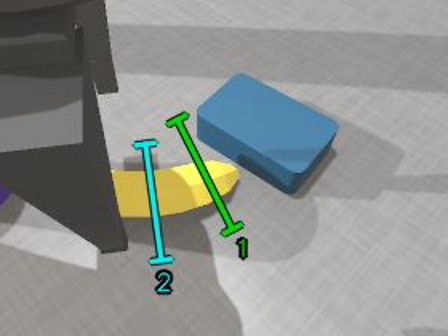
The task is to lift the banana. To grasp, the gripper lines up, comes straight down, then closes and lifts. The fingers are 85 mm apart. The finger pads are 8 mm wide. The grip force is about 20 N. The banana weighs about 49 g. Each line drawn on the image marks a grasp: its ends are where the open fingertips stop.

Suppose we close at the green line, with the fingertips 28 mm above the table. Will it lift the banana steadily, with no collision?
No.
